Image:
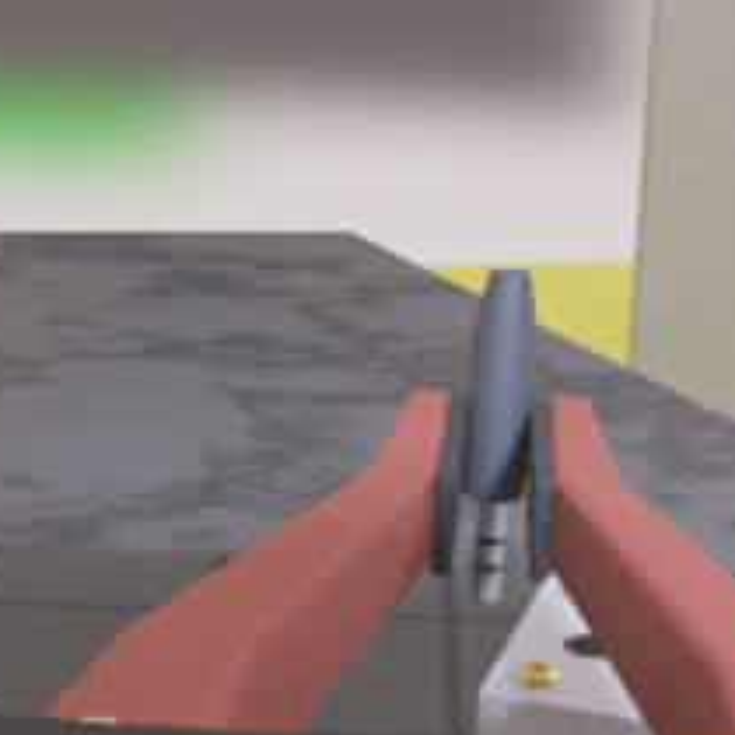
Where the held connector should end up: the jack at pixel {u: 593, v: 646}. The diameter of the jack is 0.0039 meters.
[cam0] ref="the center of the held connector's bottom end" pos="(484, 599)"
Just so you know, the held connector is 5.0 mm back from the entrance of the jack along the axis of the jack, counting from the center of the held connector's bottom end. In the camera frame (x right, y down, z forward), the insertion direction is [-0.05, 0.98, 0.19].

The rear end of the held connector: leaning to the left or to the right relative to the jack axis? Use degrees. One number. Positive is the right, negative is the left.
1
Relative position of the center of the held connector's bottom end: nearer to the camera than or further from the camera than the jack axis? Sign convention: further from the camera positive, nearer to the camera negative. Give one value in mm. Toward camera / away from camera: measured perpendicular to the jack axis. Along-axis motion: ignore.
0
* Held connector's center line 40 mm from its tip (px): (509, 284)
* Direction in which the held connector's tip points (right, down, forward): [-0.07, 0.97, 0.21]
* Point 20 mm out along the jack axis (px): (604, 492)
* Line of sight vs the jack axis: 66 degrees
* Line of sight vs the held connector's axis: 66 degrees
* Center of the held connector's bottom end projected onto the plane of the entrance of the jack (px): (482, 636)
